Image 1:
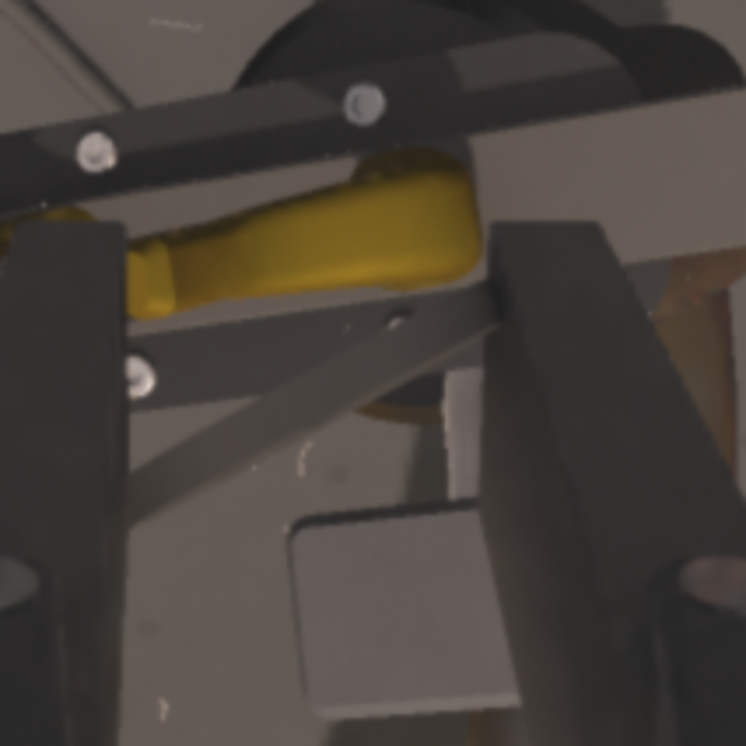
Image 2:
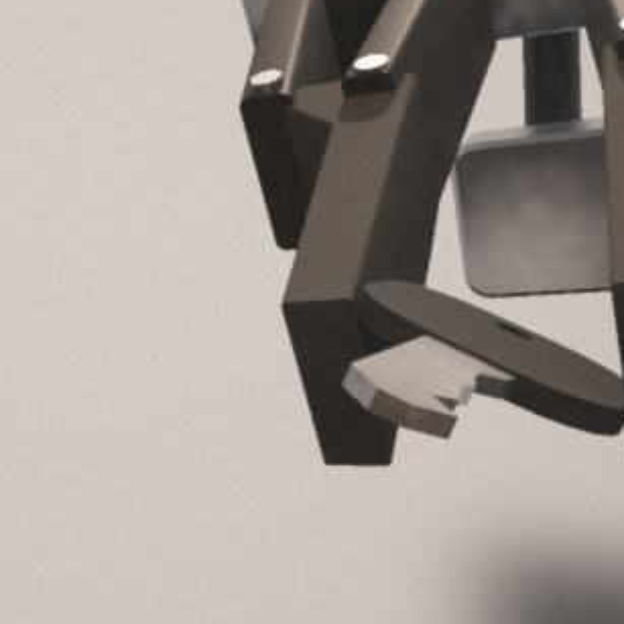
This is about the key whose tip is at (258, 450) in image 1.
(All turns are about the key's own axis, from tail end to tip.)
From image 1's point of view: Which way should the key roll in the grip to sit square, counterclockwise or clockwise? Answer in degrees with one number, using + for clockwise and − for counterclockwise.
28
